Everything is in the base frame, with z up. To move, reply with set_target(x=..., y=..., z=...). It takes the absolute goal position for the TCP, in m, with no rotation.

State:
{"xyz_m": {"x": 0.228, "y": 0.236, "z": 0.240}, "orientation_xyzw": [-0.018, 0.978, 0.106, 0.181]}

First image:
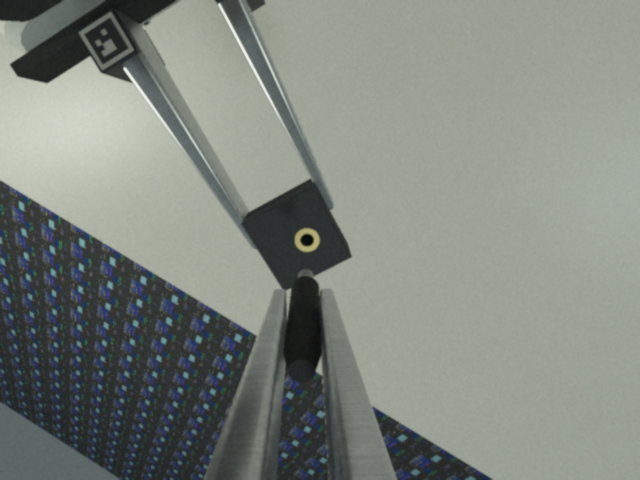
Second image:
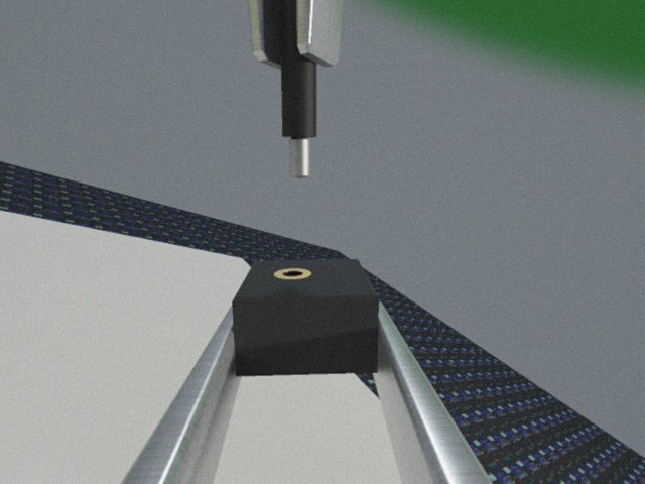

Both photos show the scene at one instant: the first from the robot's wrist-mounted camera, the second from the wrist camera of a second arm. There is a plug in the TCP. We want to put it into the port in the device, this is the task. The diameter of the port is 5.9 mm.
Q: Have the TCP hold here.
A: set_target(x=0.228, y=0.236, z=0.240)
